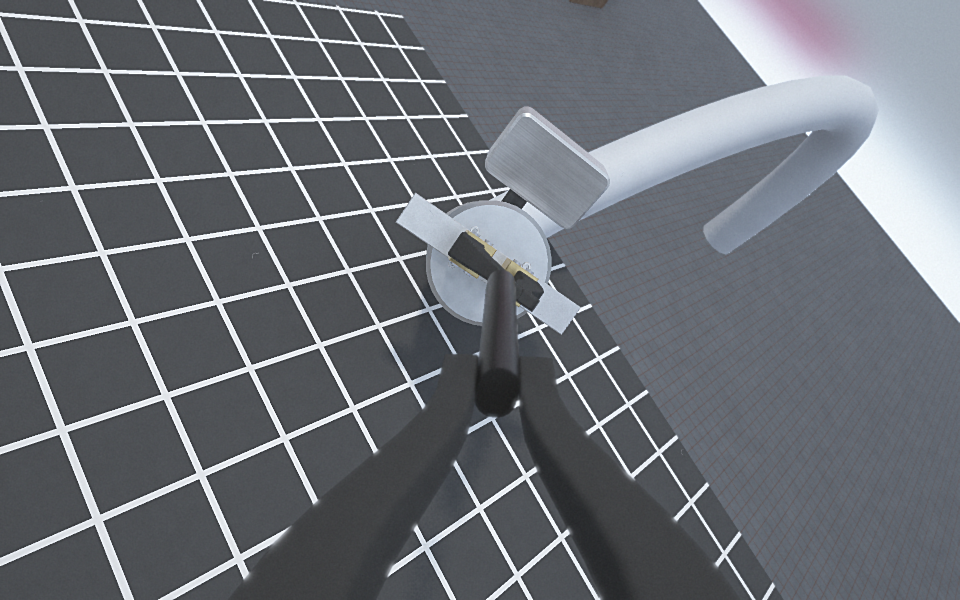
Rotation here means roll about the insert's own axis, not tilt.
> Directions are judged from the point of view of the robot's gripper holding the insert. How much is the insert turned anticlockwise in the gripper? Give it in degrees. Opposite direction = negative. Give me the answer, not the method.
-13

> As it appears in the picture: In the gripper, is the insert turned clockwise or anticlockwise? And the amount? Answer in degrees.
clockwise, 13°
